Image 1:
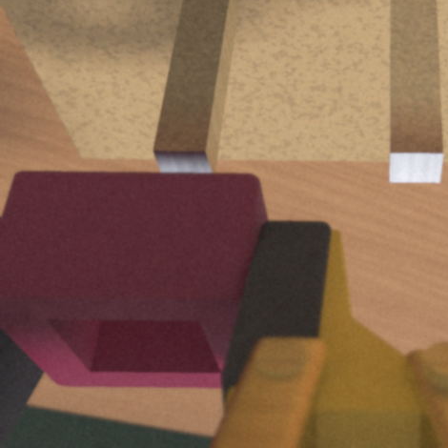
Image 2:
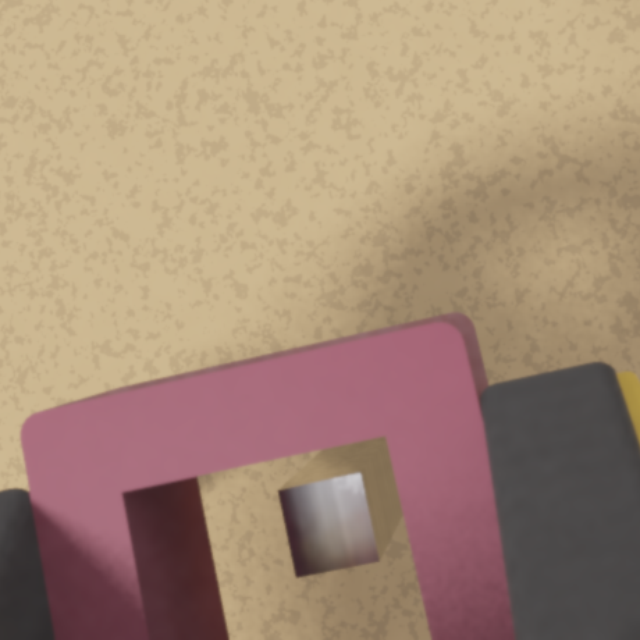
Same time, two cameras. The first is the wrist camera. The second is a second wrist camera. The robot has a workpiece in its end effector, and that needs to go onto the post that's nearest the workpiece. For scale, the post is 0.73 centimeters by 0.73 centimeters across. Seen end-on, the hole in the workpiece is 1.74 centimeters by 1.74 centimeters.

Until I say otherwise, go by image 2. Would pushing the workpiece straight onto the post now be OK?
Yes. It's lined up and straight, so push it straight on.
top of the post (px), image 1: (184, 165)
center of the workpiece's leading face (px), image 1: (161, 230)
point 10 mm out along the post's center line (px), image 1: (173, 227)
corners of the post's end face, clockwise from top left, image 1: (152, 150), (205, 151), (214, 179), (163, 179)
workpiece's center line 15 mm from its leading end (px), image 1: (142, 337)
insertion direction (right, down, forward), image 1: [0.01, -0.83, 0.56]
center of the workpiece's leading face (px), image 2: (325, 545)
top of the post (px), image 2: (328, 525)
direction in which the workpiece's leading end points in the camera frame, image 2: [0.16, 0.13, 0.98]
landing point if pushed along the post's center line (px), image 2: (345, 516)
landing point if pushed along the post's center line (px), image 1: (173, 167)
